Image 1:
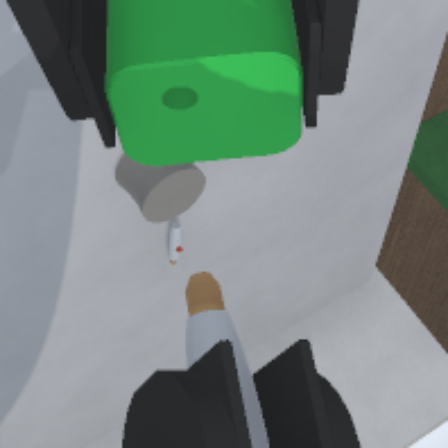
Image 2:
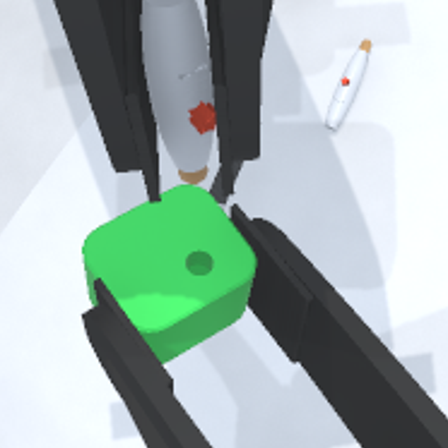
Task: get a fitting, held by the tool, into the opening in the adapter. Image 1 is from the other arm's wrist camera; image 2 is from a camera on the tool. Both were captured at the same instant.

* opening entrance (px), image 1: (179,98)
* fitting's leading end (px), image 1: (200,276)
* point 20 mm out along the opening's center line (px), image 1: (187,242)
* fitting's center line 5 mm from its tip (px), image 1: (208,319)
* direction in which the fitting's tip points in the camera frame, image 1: [-0.18, -0.94, 0.30]
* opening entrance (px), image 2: (199,263)
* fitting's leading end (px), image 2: (193,177)
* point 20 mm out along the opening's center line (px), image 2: (207,197)
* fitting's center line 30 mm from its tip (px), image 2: (172,27)
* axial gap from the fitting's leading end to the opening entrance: 23.2 mm
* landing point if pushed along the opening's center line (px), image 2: (186,256)
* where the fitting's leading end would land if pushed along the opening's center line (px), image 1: (190,107)

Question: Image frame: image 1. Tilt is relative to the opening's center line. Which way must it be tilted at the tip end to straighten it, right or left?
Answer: right

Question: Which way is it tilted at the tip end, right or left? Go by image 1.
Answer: left

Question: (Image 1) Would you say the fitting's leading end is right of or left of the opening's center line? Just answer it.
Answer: right

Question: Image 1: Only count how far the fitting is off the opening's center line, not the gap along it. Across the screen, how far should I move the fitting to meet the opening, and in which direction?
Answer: 1.2 mm to the left

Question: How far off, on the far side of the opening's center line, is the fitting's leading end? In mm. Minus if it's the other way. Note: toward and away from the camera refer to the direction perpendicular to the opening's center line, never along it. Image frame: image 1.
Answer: 1.9

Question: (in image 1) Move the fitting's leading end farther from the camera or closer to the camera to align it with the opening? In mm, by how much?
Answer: closer, 1.9 mm

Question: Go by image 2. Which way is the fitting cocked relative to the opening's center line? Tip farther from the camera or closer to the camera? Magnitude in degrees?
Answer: farther, 1°
